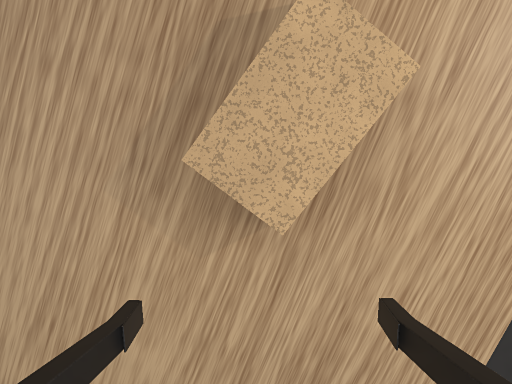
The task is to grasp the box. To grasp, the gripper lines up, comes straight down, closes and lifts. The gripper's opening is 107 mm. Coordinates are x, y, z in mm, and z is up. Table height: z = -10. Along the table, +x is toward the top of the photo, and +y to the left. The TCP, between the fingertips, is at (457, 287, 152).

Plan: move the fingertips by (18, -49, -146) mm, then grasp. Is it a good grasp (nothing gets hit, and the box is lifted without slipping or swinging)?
No.

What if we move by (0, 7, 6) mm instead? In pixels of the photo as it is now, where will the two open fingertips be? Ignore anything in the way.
(121, 319) and (366, 317)

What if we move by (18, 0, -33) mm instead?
(162, 248) and (357, 246)

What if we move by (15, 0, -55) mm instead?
(173, 240) and (346, 238)

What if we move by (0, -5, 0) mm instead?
(152, 311) and (388, 309)

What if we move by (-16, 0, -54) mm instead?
(175, 287) and (344, 286)

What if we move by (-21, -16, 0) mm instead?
(179, 353) and (409, 351)

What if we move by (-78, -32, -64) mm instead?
(228, 363) and (381, 362)
